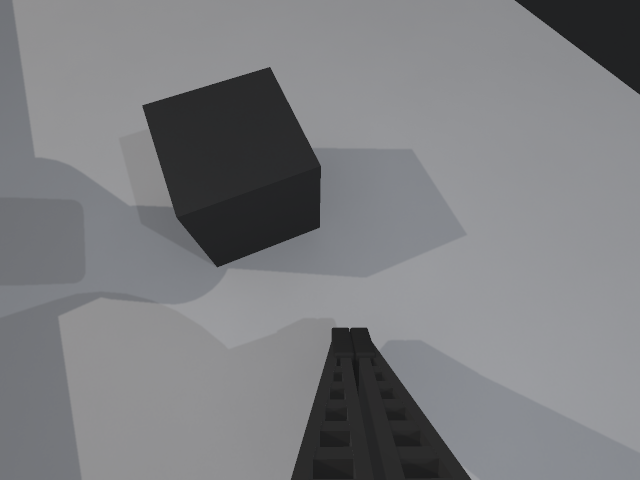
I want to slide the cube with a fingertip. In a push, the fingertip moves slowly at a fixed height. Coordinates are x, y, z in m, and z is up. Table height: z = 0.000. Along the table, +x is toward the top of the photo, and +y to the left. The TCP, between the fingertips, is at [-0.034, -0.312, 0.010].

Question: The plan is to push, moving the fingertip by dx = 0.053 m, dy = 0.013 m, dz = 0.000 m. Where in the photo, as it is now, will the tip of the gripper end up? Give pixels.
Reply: [307, 202]

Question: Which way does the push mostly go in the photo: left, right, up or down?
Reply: up

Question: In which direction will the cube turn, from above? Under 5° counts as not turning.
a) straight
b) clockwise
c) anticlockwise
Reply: c
